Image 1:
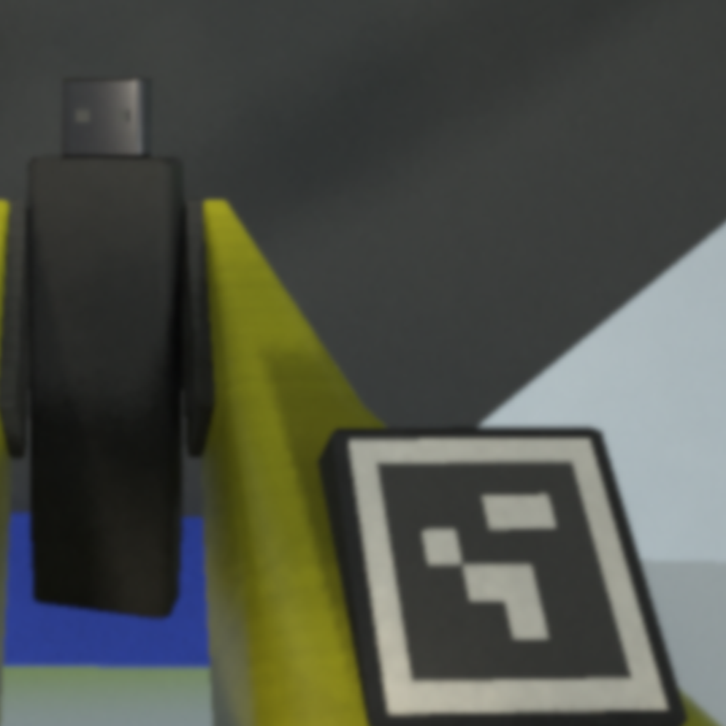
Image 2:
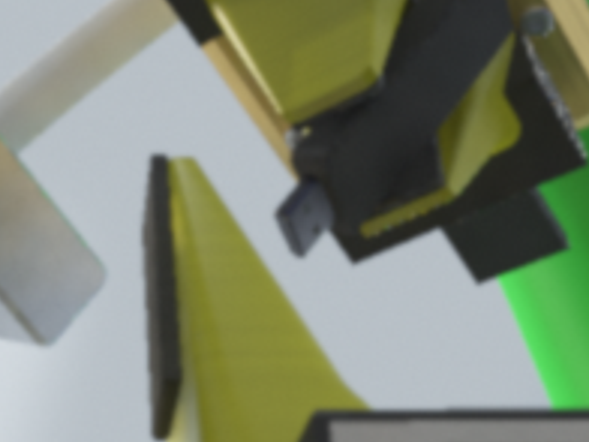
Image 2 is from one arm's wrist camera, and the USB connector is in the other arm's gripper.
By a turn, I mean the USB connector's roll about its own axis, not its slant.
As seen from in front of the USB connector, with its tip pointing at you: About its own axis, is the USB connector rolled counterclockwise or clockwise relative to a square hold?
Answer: clockwise
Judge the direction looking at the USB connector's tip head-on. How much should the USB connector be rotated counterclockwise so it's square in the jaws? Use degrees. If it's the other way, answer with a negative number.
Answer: +17
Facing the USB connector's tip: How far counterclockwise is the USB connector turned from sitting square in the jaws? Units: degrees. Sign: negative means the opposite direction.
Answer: -17
